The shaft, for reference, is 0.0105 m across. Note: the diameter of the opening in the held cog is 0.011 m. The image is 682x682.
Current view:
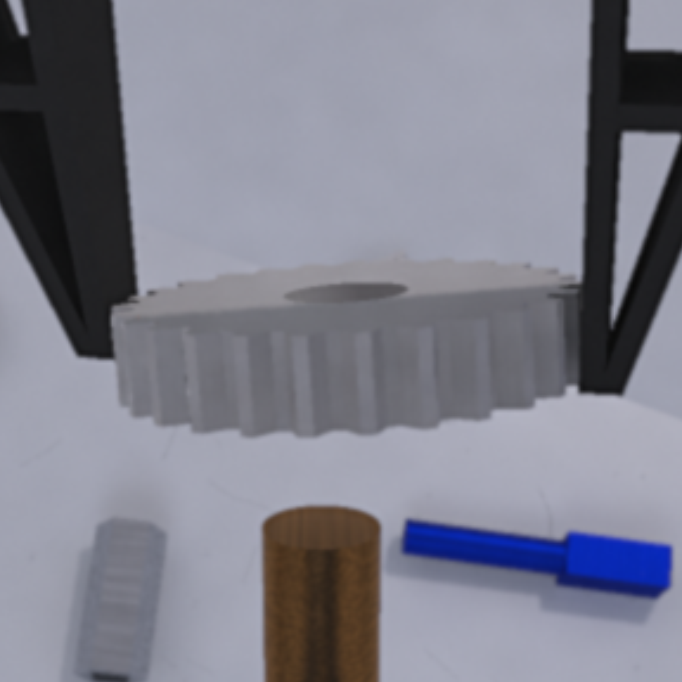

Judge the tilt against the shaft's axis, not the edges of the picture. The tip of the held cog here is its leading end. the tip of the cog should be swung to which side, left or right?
left
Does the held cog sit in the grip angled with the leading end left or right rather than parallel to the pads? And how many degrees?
Right, 5°
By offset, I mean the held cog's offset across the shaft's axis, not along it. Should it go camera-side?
Yes.
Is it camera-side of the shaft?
No.
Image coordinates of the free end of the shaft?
(321, 526)
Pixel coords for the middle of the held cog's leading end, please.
(351, 380)
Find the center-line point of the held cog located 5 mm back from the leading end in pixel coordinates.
(347, 324)
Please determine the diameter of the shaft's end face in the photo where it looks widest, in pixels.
119 px
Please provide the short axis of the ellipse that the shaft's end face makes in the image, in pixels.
44 px
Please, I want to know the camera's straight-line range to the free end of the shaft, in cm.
13.7 cm
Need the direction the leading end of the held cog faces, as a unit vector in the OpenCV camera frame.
[0.06, 0.97, 0.22]
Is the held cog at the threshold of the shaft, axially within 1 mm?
No
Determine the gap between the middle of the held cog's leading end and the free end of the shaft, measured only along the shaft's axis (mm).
12 mm
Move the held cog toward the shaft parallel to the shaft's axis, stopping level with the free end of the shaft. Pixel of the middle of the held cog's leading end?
(351, 506)
